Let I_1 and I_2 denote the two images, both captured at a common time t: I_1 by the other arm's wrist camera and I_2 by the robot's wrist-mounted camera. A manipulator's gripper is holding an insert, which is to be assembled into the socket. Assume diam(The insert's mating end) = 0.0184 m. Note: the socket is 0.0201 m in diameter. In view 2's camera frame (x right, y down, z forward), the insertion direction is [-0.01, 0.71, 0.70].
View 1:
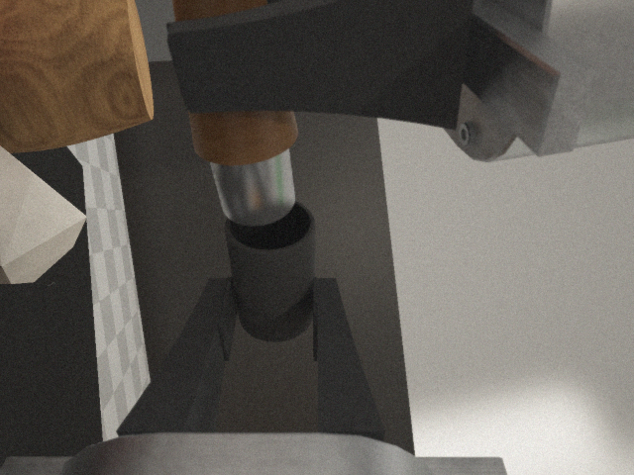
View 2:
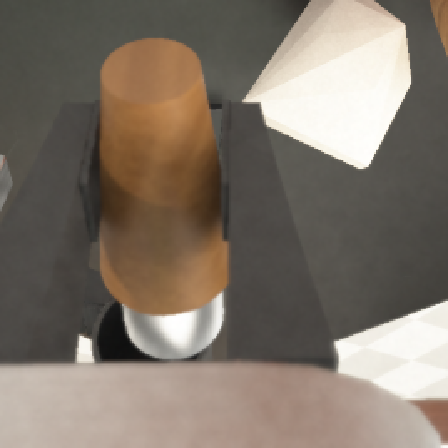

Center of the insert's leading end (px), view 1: (259, 203)
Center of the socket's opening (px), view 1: (270, 222)
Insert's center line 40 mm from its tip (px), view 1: (227, 40)
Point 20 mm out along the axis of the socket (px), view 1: (264, 152)
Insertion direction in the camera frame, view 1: [-0.01, 0.75, 0.66]
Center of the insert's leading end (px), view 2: (174, 316)
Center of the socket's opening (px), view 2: (151, 333)
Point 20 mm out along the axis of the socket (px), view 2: (140, 279)
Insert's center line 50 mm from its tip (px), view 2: (156, 128)
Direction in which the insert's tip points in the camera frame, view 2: [-0.01, 0.77, 0.64]
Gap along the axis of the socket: 2.7 mm
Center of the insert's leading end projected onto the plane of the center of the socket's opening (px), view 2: (175, 322)
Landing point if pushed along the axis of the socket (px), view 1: (260, 212)
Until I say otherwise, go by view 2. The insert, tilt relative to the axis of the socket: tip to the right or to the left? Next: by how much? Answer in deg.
Left, 1.4 degrees
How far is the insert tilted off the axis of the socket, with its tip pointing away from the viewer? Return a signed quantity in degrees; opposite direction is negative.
-4.5
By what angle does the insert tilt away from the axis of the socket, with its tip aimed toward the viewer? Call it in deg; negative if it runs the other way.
4.5
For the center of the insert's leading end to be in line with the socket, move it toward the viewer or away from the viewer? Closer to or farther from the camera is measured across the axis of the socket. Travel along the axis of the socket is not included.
Toward
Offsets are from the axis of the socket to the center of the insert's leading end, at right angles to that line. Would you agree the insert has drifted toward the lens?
No
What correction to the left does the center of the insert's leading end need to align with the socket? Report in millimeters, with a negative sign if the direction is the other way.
4.9
